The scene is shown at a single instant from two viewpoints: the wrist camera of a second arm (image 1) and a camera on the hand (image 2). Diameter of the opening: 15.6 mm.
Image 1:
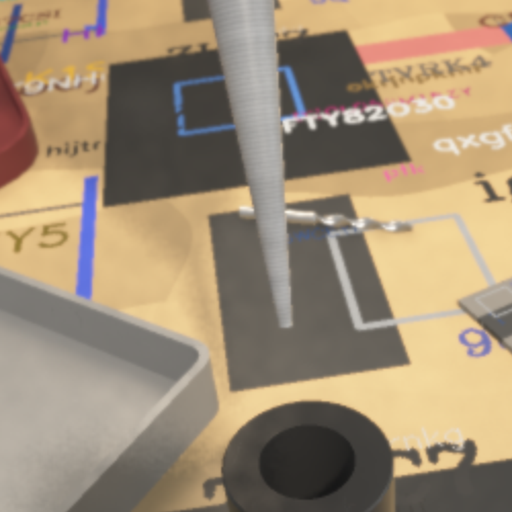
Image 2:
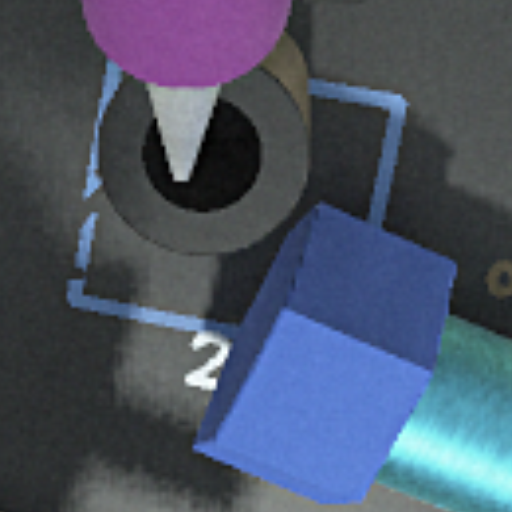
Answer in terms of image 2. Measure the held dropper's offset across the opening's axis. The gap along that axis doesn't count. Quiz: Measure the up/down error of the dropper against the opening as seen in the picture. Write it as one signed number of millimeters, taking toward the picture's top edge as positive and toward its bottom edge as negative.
+3.4 mm

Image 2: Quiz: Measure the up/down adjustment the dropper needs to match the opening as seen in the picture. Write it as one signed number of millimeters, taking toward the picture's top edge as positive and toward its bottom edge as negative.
-3.4 mm

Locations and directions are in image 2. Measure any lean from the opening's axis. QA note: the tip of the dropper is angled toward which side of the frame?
Left

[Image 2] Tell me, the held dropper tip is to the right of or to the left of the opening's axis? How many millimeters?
left, 0.2 mm

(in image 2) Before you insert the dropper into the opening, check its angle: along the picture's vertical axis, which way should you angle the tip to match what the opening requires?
Up

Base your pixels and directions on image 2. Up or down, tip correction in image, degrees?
Up 29°

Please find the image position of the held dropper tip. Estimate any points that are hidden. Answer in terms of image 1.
(285, 326)

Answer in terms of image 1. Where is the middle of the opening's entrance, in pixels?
(306, 460)

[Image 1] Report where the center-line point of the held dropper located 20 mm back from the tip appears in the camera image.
(266, 183)

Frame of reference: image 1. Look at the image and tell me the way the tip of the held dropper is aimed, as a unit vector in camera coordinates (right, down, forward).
[0.14, 0.96, 0.24]

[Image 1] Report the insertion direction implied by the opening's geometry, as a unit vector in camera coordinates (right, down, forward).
[0.10, 0.72, 0.69]

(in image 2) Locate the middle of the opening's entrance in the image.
(202, 154)

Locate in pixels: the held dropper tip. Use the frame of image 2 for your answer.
(181, 173)

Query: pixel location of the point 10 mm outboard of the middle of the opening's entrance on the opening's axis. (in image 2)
(195, 171)

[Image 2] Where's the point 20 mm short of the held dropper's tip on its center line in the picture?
(182, 116)

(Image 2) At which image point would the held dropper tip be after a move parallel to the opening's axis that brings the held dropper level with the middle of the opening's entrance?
(200, 129)

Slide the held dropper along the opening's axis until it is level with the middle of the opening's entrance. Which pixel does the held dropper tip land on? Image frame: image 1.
(298, 446)
